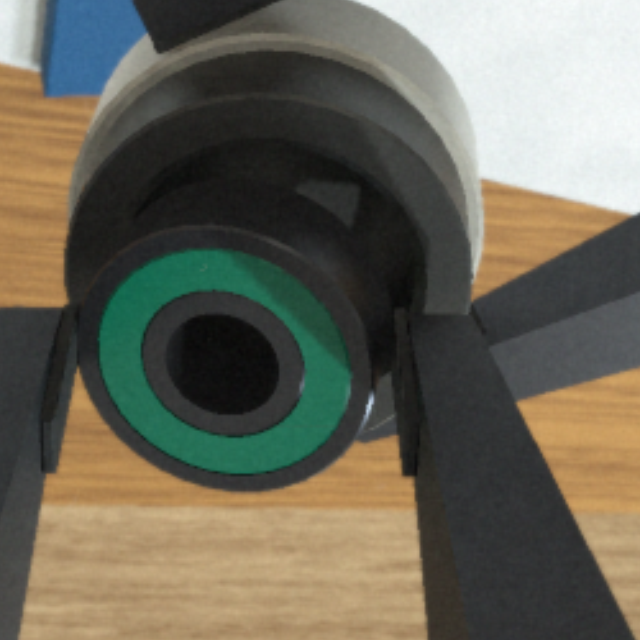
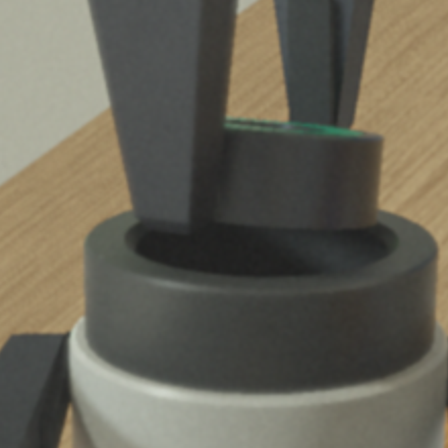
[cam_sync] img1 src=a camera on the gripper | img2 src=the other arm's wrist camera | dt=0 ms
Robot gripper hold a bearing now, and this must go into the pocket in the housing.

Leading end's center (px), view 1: [247, 311]
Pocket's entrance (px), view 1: [267, 282]
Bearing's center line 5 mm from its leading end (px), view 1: [234, 339]
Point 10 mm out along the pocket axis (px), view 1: [259, 340]
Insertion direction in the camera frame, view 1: [0.02, -0.40, 0.91]
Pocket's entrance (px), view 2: [262, 236]
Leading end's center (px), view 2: [254, 210]
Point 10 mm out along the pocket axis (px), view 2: [263, 143]
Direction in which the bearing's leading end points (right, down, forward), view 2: [-0.09, 0.99, 0.06]
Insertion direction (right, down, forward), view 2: [-0.02, 0.98, 0.21]
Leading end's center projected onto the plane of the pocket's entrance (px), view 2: [253, 230]
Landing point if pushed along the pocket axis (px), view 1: [249, 298]
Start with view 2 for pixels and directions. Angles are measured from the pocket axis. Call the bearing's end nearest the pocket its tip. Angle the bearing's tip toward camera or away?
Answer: away
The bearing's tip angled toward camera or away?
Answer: toward
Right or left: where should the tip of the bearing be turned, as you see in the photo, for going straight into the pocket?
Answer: right
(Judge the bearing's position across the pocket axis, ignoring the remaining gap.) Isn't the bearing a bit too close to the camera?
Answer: No
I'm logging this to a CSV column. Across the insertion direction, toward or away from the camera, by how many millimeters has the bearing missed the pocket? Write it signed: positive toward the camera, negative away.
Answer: -2
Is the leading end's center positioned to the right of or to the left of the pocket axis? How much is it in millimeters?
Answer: 1 mm left
